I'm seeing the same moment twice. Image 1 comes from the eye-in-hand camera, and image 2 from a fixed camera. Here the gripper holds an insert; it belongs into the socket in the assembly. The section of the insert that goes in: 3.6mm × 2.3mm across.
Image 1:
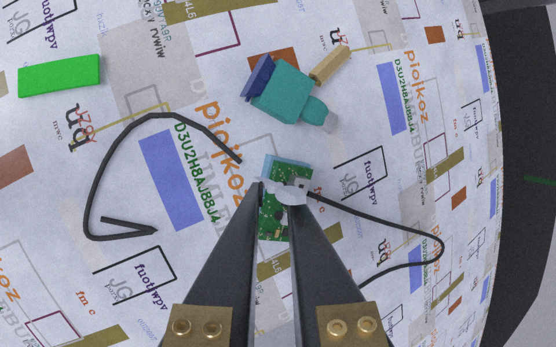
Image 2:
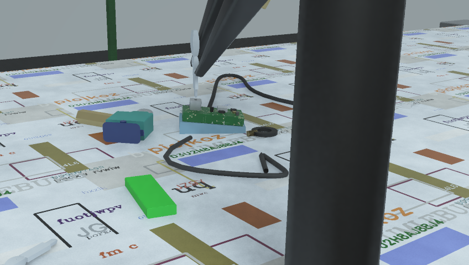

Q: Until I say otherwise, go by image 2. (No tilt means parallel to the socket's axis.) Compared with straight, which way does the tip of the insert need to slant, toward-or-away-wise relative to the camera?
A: Toward the camera
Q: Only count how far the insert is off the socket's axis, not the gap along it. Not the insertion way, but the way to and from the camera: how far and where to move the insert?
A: 40.3 mm farther from the camera
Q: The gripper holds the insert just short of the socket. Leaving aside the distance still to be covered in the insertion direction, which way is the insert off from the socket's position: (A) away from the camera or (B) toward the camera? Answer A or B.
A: B
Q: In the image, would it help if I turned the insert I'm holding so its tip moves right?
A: No
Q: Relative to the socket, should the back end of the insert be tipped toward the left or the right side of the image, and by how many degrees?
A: Toward the right side, 6 degrees
